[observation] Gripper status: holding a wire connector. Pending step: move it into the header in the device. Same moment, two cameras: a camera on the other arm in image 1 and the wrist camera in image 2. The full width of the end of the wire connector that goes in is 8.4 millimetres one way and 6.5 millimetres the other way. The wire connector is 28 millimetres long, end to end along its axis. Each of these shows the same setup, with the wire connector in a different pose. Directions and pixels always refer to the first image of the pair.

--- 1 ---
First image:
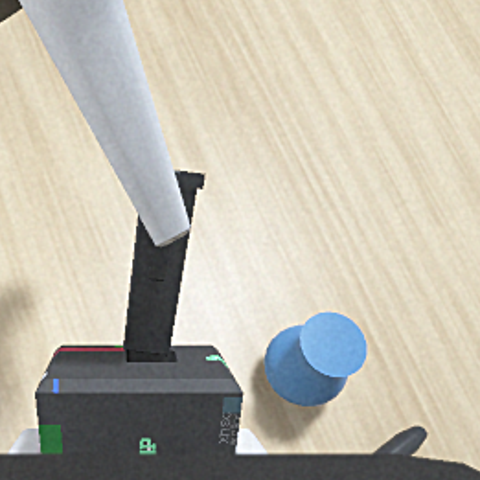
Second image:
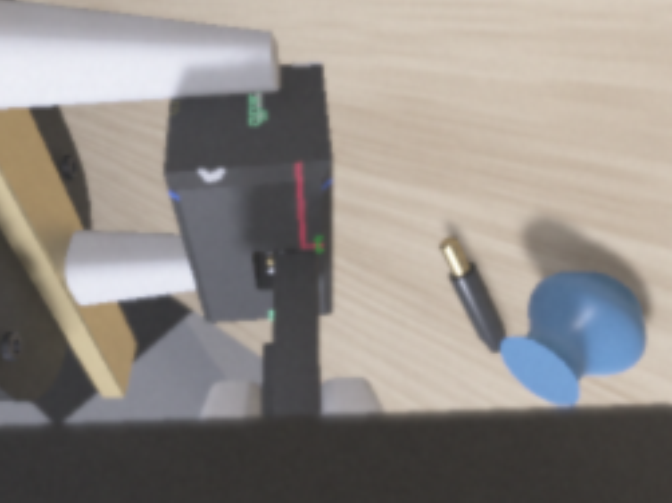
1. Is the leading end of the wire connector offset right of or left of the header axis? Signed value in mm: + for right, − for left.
-1.0
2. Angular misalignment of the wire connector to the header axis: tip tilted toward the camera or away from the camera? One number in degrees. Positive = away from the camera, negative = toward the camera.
+2
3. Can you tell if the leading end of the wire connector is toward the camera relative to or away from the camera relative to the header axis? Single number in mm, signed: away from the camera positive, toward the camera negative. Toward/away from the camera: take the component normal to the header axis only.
+2.9
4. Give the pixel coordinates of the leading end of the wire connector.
(145, 347)
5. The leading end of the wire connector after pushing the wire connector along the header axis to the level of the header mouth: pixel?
(145, 351)
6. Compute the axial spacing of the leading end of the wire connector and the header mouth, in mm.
0.7 mm

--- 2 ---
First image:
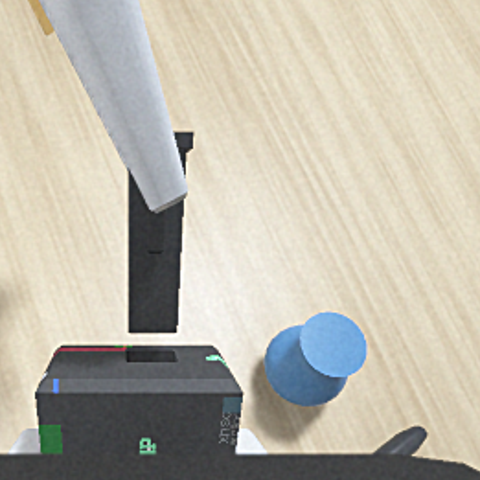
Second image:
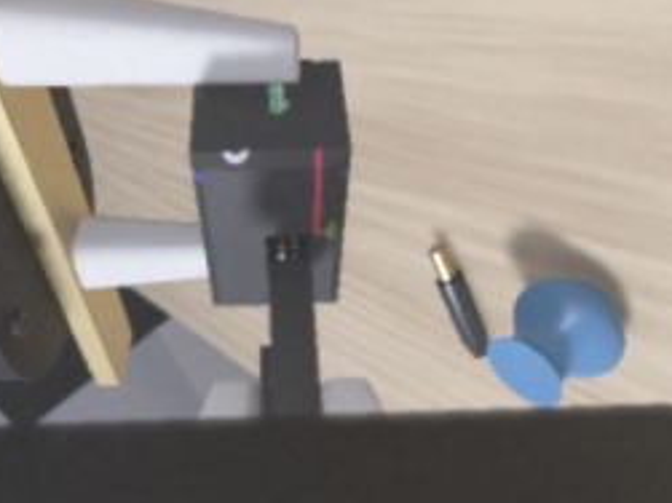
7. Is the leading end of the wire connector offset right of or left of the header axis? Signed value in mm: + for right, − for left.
0.0
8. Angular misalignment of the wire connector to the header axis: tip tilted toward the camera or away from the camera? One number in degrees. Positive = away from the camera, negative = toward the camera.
0
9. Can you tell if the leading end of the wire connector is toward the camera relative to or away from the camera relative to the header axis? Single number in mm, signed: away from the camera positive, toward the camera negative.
0.0
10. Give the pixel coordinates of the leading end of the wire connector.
(151, 329)
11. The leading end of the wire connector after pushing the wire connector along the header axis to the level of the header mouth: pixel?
(151, 356)
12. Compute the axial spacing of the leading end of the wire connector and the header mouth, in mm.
4.8 mm

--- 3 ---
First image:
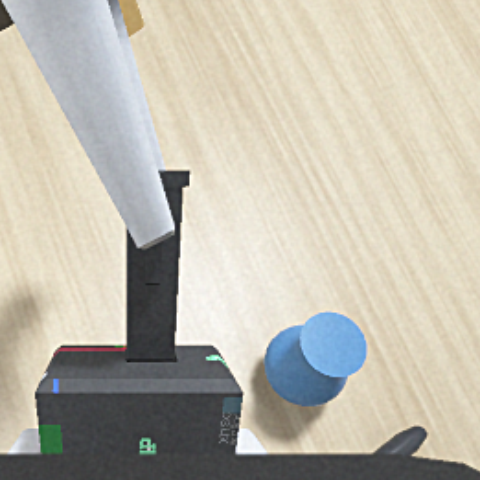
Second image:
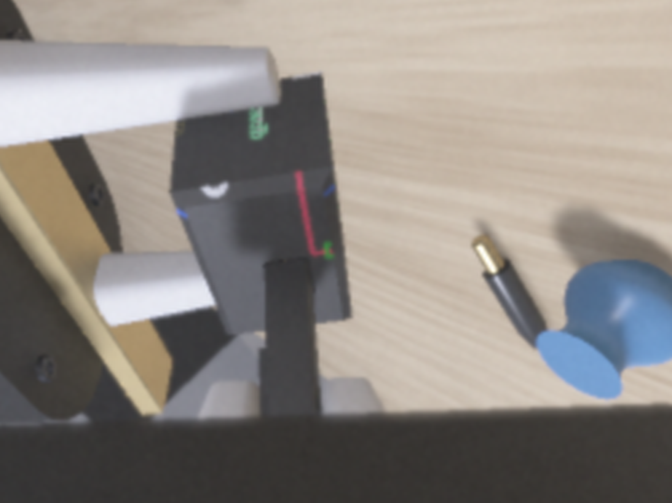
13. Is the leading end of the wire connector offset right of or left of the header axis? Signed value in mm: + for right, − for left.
-0.3
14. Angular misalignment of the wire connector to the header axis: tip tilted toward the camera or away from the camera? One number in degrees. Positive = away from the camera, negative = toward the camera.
0
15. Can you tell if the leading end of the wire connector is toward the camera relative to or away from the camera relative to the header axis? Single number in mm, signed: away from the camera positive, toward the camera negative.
-0.1
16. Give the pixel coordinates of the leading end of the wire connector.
(149, 355)
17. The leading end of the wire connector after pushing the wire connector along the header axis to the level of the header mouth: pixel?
(149, 356)
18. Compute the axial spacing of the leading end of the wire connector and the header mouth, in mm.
0.2 mm
